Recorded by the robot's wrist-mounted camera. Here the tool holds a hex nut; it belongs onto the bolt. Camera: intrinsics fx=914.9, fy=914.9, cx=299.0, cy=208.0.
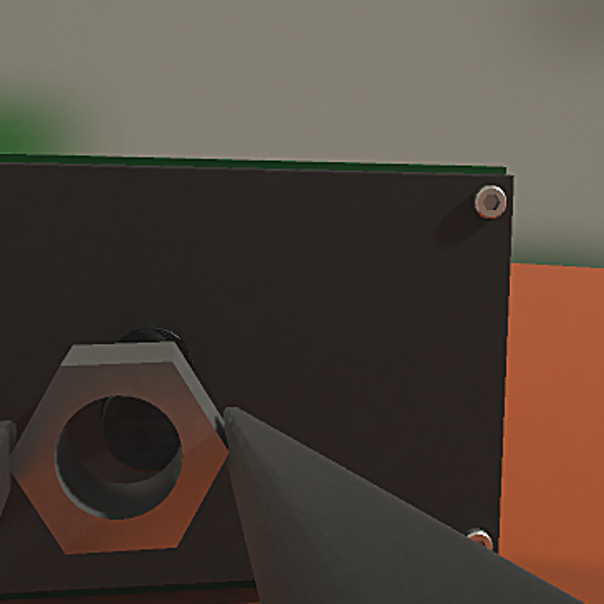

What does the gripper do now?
Tilt the hex nut's back end 3° right, pivoting on its leading end. Move the hex nut 3.9 mm right. Then slide it straight on.
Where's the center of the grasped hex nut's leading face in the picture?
(126, 428)
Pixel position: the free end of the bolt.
(152, 423)
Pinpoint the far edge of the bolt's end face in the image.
(151, 470)
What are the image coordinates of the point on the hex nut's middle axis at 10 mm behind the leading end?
(121, 449)
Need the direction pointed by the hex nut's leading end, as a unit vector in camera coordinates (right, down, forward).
[-0.12, -0.06, 0.99]
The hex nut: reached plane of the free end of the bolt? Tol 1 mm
yes
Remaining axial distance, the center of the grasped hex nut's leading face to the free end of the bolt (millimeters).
0.9 mm
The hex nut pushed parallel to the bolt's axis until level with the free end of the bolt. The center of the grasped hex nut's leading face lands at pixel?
(126, 426)
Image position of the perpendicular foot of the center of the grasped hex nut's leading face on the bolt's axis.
(152, 425)
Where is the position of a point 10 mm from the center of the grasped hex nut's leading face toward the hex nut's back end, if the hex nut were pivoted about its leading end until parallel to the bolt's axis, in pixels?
(124, 449)
